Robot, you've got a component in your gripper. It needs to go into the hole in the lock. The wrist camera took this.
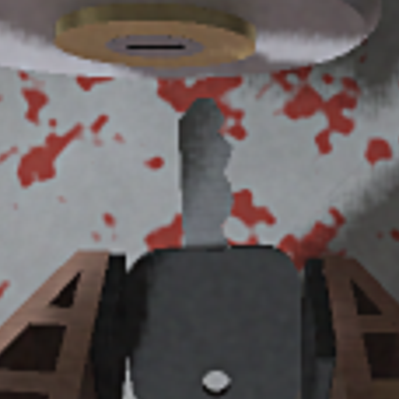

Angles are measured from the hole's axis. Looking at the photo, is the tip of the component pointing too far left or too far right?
It's pointing too far left.
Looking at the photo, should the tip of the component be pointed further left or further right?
It should be pointed further right.
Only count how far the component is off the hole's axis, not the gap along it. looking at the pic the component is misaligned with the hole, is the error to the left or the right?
to the right
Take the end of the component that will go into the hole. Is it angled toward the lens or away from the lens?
Toward the lens
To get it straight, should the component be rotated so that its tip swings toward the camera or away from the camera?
Away from the camera
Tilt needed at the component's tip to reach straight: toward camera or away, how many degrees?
Away, 9.7°
